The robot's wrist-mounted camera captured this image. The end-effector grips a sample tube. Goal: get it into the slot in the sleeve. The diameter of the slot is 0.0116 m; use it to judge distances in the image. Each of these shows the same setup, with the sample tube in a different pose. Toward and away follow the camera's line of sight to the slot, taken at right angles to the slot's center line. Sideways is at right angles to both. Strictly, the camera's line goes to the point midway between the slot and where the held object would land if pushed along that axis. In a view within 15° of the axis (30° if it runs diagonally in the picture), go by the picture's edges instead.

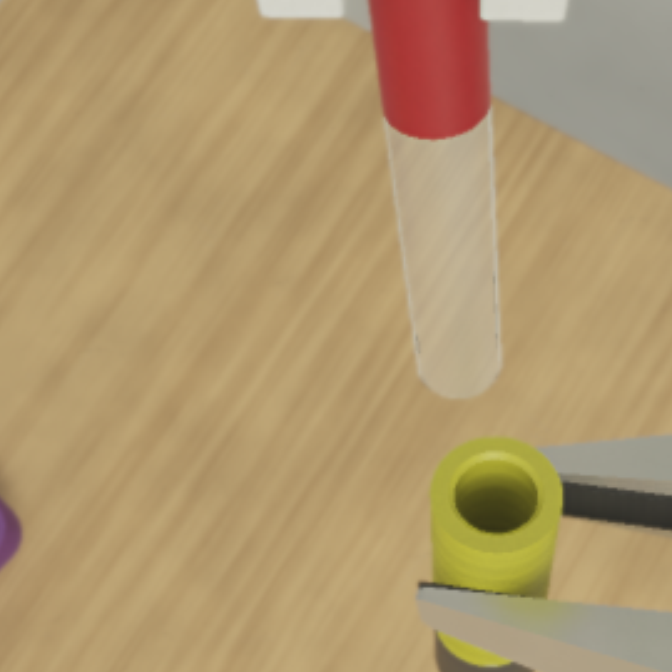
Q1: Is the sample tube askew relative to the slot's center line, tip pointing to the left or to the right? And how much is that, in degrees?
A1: Right, 3 degrees

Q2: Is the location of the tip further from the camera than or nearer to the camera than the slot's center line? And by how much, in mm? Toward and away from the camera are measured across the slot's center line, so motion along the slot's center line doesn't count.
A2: Further, 6.2 mm

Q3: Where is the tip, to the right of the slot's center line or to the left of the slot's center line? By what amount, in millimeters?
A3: Left, 5.4 mm
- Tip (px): (459, 367)
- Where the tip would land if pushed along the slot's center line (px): (458, 452)
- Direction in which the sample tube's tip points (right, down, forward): [0.07, 0.61, 0.79]

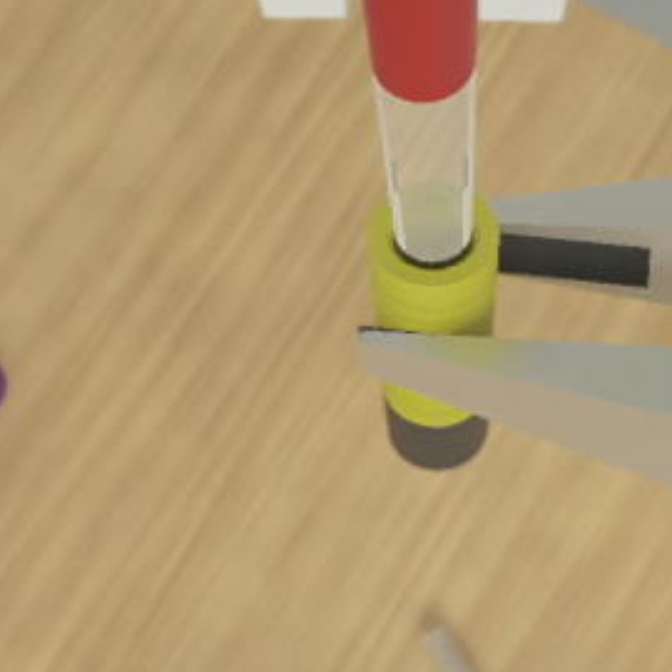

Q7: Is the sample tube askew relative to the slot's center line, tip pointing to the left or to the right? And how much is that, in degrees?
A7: Right, 1 degree

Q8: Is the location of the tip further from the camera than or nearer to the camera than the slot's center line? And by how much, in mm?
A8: Nearer, 2.0 mm

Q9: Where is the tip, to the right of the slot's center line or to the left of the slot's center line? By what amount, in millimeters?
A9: 0.0 mm
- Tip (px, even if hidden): (432, 227)
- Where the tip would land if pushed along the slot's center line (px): (433, 243)
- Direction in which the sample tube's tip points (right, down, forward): [0.02, 0.30, 0.95]

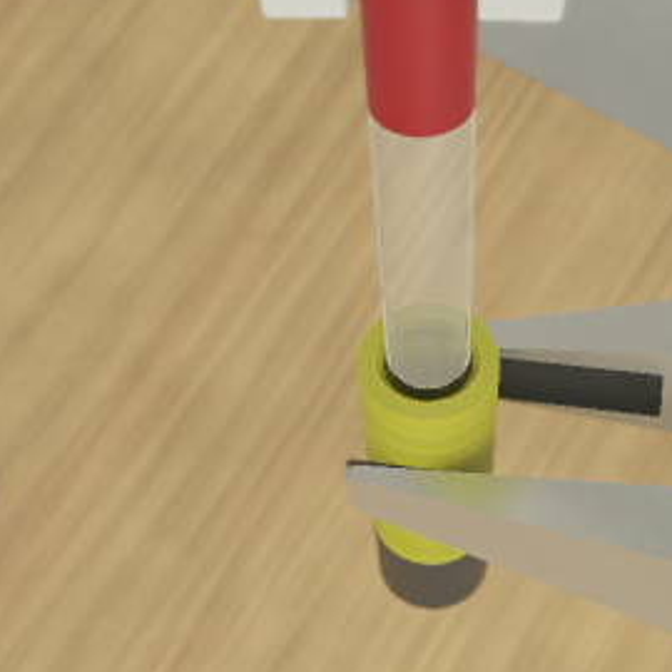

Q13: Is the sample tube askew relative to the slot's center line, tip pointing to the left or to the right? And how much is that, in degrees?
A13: 0 degrees

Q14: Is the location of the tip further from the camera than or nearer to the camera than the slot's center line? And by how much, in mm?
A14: 0.0 mm

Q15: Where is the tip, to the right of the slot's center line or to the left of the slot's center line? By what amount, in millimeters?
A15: 0.0 mm
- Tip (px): (428, 357)
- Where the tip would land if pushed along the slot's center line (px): (428, 359)
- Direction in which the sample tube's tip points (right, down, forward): [0.01, 0.59, 0.81]

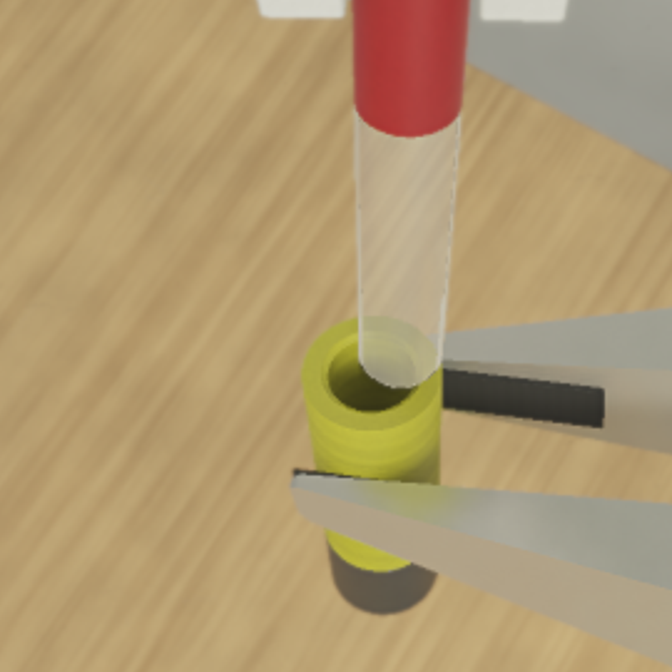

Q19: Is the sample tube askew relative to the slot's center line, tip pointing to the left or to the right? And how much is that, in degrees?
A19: Left, 2 degrees

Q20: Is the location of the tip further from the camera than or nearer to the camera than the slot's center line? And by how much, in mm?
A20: Nearer, 0.3 mm

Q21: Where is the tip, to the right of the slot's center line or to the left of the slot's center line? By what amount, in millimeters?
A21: Right, 3.8 mm
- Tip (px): (400, 356)
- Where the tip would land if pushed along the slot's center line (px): (401, 371)
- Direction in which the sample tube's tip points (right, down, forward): [-0.04, 0.59, 0.81]

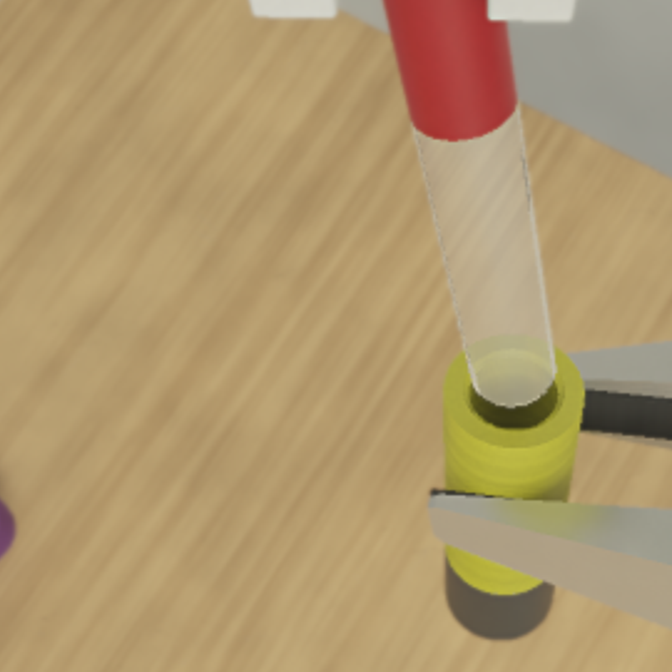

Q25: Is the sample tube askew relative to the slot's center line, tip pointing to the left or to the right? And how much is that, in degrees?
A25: Right, 9 degrees

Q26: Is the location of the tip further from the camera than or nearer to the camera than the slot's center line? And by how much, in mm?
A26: Nearer, 1.8 mm

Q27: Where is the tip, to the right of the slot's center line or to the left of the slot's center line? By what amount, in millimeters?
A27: Left, 0.1 mm
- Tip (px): (514, 375)
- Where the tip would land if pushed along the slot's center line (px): (512, 400)
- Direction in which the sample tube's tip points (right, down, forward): [0.17, 0.63, 0.76]

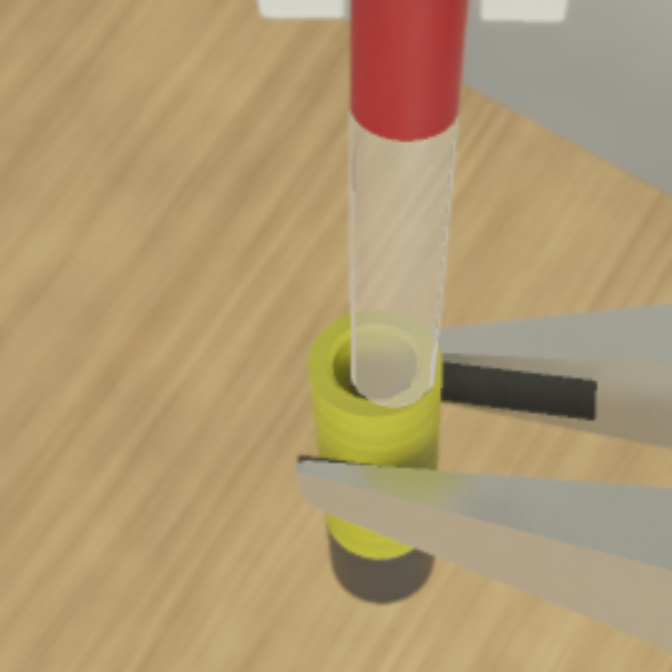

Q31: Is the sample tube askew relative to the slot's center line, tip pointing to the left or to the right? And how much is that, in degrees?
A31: Left, 2 degrees

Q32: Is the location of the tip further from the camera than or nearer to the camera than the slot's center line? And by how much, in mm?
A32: Nearer, 8.9 mm

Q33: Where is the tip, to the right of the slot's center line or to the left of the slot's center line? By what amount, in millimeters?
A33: Right, 2.3 mm
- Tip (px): (392, 375)
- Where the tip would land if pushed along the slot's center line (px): (393, 415)
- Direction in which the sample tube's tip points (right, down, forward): [-0.05, 0.63, 0.78]

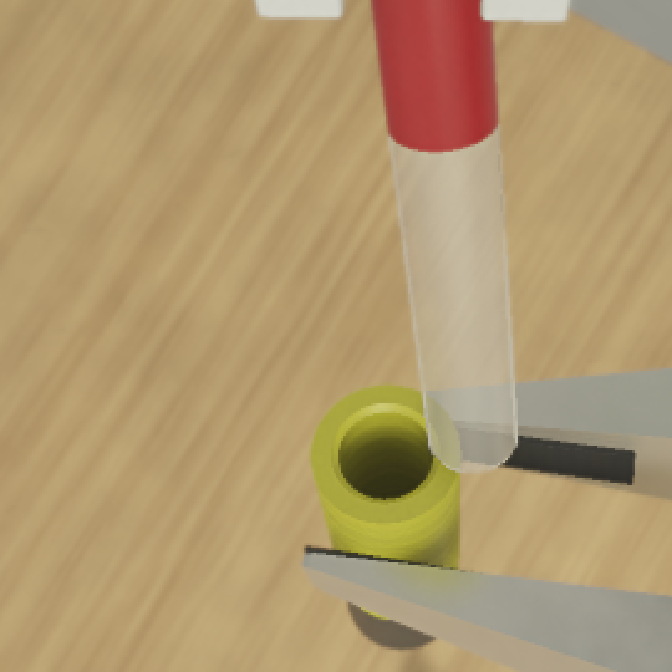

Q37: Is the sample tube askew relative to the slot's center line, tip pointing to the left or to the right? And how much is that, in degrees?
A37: Right, 3 degrees

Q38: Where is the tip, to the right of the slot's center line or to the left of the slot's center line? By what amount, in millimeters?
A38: Right, 10.6 mm
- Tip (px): (473, 443)
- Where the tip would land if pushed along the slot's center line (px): (473, 450)
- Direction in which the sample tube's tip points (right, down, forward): [0.09, 0.76, 0.65]

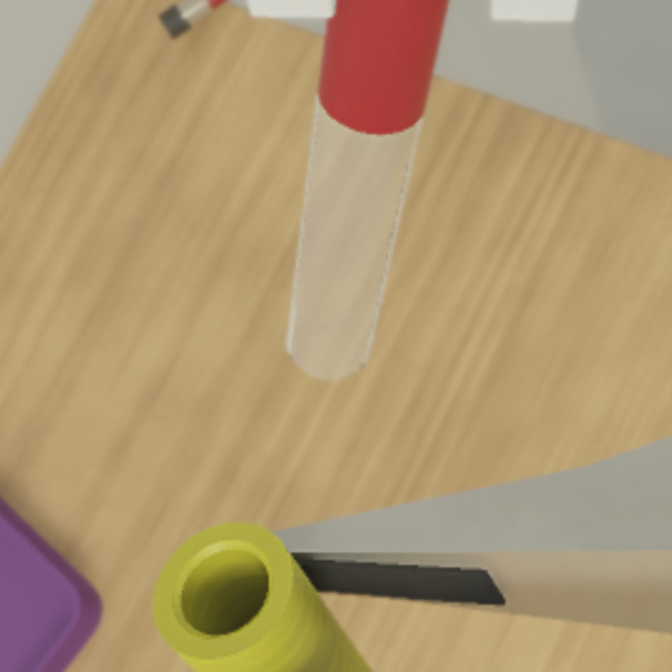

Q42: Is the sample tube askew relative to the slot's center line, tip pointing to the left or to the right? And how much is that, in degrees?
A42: Left, 18 degrees

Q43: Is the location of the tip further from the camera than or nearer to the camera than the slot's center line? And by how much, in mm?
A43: Further, 14.6 mm

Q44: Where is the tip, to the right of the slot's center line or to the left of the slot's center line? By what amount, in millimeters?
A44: Right, 27.1 mm
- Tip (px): (328, 348)
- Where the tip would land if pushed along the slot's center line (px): (351, 394)
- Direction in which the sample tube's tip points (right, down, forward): [-0.17, 0.57, 0.80]
